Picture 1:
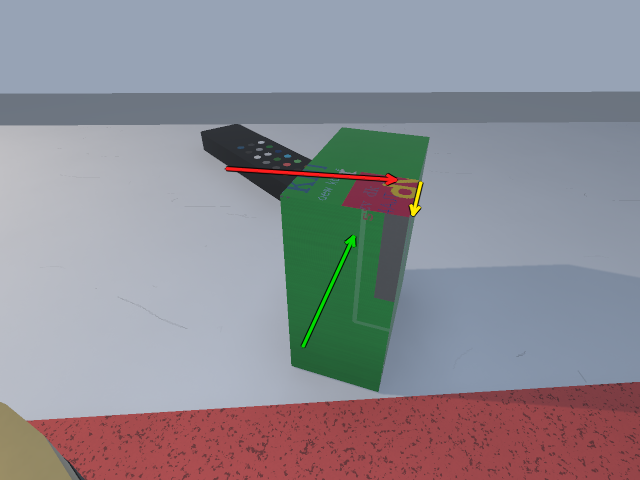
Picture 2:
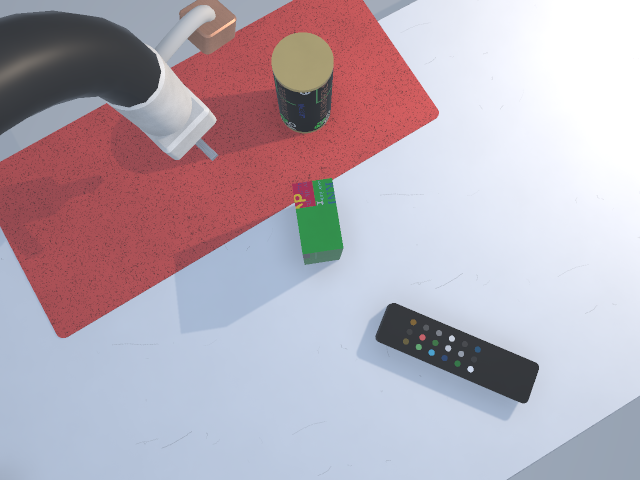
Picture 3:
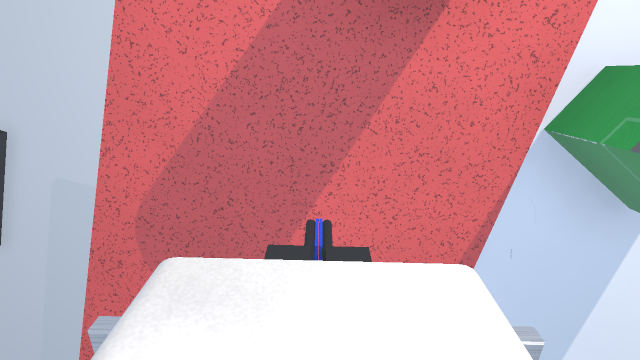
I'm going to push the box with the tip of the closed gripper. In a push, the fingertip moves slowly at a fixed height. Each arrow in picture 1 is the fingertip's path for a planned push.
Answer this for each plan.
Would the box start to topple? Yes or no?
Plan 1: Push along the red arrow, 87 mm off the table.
Yes
